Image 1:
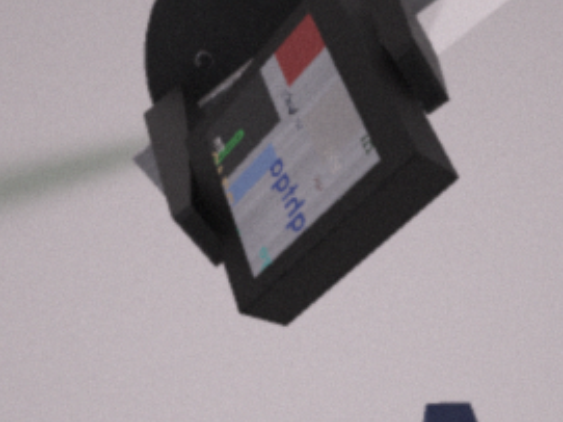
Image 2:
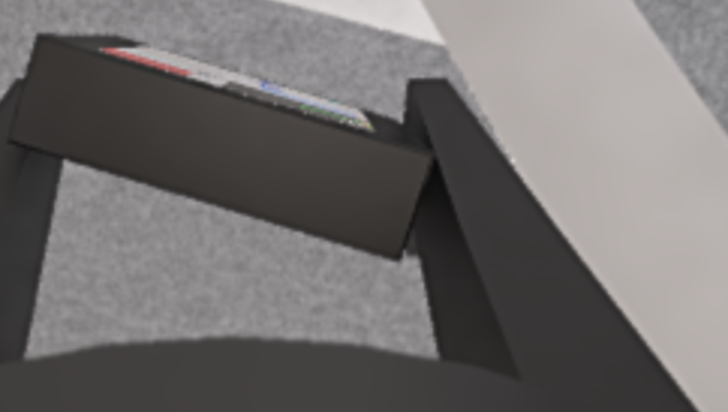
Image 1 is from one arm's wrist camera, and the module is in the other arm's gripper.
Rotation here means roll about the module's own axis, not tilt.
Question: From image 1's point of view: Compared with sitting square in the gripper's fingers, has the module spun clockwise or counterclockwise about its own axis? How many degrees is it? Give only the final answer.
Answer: counterclockwise, 17 degrees

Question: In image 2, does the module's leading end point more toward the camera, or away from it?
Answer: away

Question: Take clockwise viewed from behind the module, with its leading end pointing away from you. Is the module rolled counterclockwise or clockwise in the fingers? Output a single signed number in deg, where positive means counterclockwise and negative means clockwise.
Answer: -17

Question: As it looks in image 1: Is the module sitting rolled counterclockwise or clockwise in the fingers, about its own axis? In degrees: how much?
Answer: counterclockwise, 17 degrees

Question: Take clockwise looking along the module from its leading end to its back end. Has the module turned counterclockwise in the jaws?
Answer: yes
